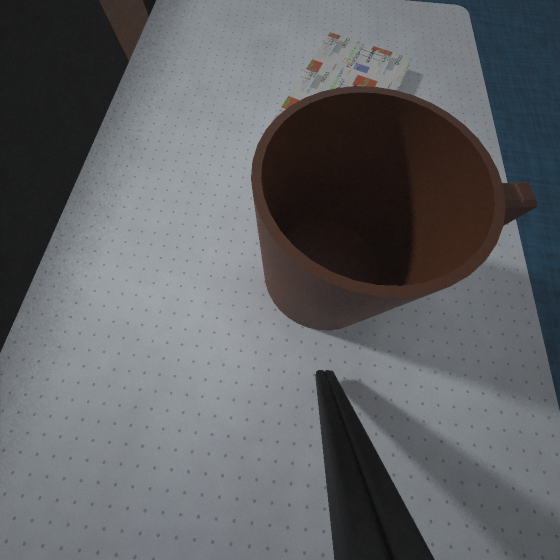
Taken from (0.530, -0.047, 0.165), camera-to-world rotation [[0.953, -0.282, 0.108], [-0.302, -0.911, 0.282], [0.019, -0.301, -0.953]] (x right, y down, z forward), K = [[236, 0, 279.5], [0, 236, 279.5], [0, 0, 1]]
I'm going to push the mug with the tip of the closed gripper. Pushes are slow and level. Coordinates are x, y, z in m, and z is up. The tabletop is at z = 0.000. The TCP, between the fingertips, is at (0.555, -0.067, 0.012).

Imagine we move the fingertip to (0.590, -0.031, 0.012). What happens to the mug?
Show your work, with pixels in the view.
The push goes from (324, 373) to (353, 302).
In the view, it goes mostly up.
The center of mass is at (346, 246). Projected to the push's height, it's at (334, 264).
The push's line passes right of the center of mass.
Pushing up, right of the center of mass, turns it counterclockwise.
Answer: It slides, and turns counterclockwise by about 10° (seen from above).
